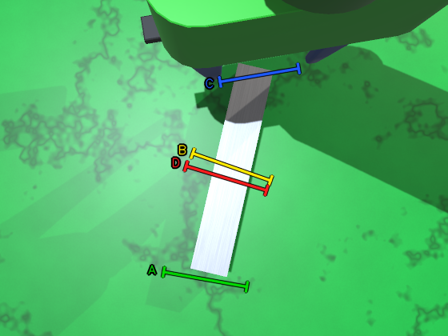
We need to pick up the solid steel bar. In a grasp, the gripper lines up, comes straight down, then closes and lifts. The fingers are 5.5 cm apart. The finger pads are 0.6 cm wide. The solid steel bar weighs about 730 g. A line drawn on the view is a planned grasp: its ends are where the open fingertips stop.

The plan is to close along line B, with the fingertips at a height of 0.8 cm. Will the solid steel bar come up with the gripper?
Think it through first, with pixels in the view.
Open fingertips: (192, 153) and (270, 180)
Way in: clear.
The fingers overlap it by 2.3 cm from their tips.
Width at the pads: 2.3 cm
Once gripped, the pads press on it about 5° from head-on.
Weight: about 730 g
Center of mass: (231, 168), 0.1 cm horizontally from the middle of where it's gripped
The pads can hold that.
Answer: Yes.
